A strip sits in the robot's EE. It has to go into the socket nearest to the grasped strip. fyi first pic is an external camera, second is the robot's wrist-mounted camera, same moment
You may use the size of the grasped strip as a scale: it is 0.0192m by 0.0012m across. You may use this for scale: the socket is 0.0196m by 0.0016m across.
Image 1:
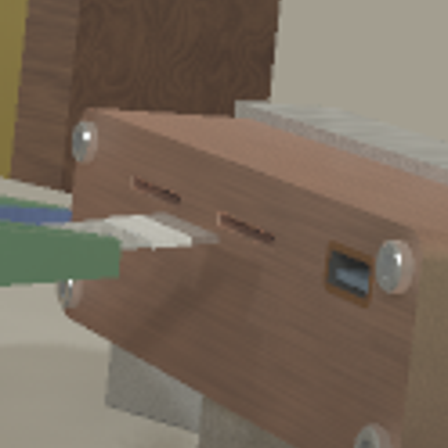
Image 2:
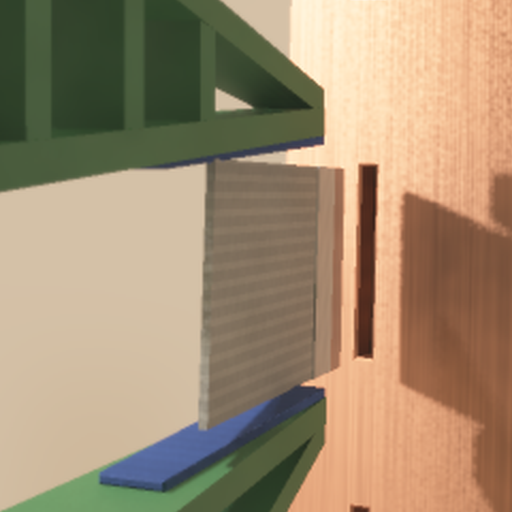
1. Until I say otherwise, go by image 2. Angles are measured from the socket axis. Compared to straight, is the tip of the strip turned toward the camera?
No
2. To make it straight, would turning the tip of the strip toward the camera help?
Yes
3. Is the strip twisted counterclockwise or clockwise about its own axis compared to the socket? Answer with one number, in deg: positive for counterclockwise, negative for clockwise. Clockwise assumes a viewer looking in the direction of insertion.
0
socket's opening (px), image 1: (244, 230)
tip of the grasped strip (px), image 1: (191, 227)
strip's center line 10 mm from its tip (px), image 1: (126, 233)
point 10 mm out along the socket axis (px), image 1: (181, 226)
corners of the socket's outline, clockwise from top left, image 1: (218, 213), (273, 236), (271, 247), (217, 223)
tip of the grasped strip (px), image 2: (336, 266)
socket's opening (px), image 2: (365, 261)
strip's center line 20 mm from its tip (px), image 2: (280, 278)
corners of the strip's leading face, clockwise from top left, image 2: (333, 167), (345, 168), (340, 366), (328, 366)
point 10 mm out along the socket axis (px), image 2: (330, 266)
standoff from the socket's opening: 8.5 mm
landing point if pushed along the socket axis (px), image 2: (366, 262)
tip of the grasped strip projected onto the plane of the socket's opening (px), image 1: (244, 230)
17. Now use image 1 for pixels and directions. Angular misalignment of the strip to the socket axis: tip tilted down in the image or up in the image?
up
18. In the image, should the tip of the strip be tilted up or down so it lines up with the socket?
down
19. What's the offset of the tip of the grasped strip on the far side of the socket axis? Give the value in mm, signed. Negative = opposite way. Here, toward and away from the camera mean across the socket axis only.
0.1
